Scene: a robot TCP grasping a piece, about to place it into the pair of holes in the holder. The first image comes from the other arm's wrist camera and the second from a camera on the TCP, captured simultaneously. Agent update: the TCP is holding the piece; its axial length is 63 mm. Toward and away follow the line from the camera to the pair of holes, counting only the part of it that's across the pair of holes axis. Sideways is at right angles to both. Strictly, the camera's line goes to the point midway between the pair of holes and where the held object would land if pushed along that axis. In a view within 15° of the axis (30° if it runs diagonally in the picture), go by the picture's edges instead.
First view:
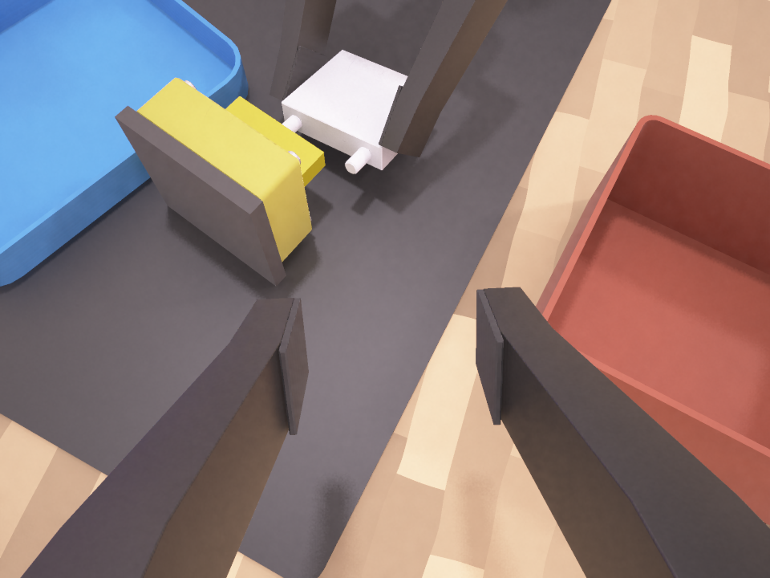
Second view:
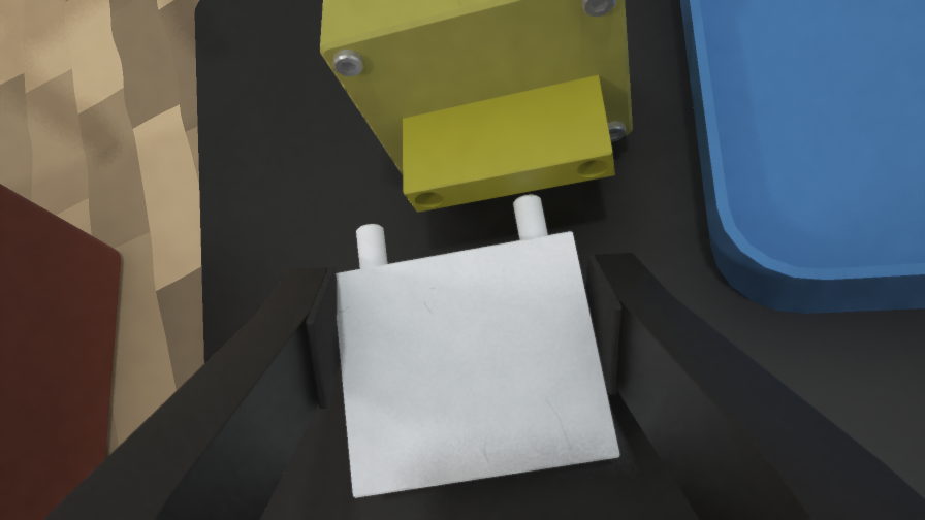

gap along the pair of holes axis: 0.2 cm

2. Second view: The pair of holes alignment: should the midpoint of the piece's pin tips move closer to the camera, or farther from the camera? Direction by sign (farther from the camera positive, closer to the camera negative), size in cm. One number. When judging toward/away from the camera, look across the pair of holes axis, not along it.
-0.8

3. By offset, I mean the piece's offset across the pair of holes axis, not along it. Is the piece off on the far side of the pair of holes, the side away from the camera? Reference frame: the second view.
Yes
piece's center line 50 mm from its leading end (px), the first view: [375, 93]
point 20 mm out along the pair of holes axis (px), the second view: [515, 259]
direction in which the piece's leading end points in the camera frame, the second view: [-0.15, -0.94, 0.29]
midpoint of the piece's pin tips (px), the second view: [447, 213]
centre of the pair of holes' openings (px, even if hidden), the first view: [282, 130]

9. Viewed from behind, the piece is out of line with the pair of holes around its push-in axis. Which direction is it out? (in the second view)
Clockwise

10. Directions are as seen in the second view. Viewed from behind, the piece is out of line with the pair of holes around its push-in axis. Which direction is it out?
Clockwise

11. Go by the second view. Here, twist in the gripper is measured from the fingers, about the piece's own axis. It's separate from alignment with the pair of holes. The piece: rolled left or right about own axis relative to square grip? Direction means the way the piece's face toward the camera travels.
left
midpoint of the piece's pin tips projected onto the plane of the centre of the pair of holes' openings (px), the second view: [447, 206]
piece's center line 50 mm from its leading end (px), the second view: [478, 417]

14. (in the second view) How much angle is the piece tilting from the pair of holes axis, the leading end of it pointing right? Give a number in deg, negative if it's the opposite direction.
-5

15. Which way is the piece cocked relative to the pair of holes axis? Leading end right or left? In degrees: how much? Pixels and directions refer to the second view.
left, 5 deg
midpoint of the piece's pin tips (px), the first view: [314, 151]
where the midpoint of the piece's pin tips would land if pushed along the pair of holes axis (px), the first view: [311, 154]
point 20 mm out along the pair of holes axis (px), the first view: [310, 102]

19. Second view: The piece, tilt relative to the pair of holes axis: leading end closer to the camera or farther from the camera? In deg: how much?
closer, 9 deg

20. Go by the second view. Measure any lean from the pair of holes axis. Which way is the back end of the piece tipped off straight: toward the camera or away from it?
The back end is tipped away from the camera.
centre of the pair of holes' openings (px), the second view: [508, 185]
